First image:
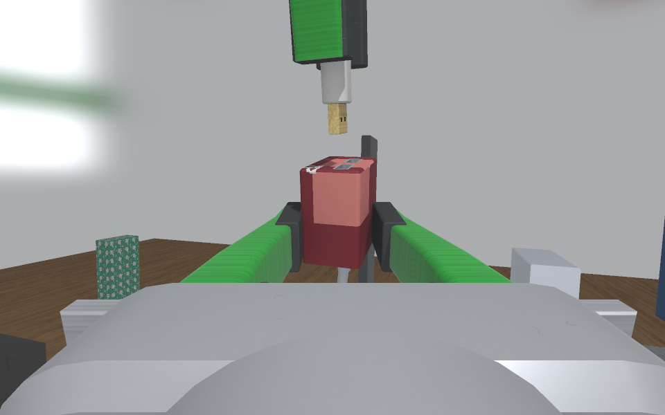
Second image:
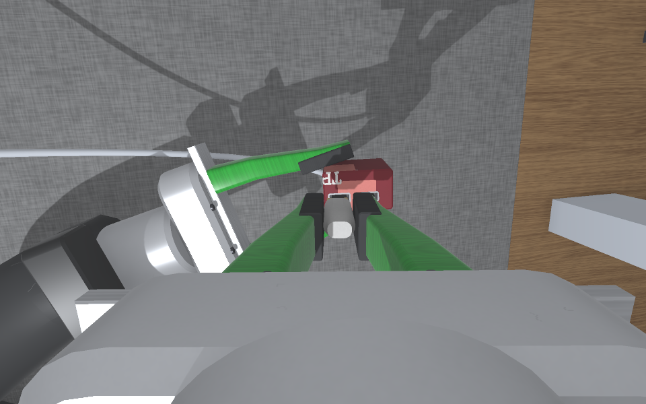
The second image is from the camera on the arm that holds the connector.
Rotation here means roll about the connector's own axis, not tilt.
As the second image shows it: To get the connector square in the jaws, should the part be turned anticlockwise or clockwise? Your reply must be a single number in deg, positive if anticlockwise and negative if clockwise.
0
